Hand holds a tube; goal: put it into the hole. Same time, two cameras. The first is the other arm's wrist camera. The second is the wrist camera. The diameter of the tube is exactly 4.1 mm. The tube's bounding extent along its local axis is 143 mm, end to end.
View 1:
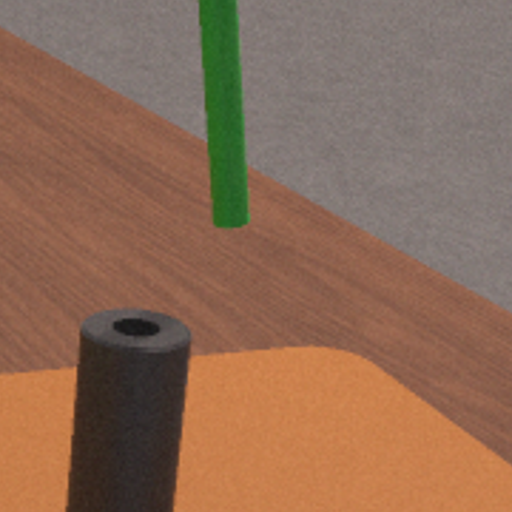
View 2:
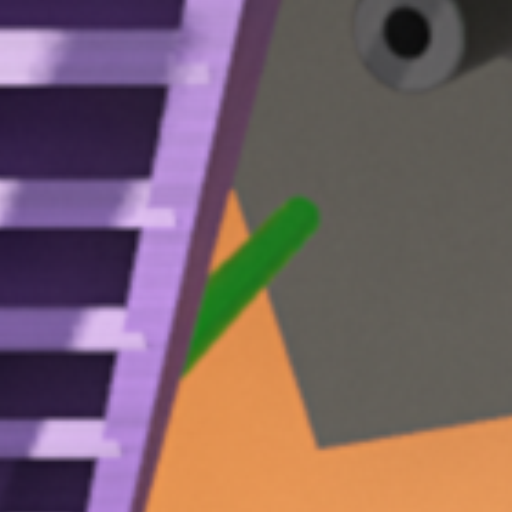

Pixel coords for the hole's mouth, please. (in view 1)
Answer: (136, 327)
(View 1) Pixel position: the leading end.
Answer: (231, 222)
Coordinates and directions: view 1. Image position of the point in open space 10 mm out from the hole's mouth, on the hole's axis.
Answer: (144, 237)
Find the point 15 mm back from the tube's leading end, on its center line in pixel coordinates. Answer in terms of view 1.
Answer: (223, 91)
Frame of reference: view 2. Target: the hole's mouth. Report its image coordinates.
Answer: (407, 33)
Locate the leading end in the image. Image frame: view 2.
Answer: (300, 216)
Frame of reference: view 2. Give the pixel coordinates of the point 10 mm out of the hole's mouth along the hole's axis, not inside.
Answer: (374, 45)
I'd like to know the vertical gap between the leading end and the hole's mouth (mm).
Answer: 6.6 mm
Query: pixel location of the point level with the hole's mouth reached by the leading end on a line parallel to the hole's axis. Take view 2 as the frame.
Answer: (323, 203)
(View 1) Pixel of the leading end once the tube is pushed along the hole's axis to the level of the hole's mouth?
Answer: (225, 277)
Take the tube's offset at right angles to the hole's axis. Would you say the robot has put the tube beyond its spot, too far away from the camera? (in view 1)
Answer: Yes
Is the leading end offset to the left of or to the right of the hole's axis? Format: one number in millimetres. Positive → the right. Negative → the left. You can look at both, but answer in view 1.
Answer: 9.0
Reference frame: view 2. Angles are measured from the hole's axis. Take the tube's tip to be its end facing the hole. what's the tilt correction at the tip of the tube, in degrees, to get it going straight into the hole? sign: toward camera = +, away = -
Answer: +8.5°
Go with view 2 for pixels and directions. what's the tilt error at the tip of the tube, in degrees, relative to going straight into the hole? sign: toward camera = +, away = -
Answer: -8.5°
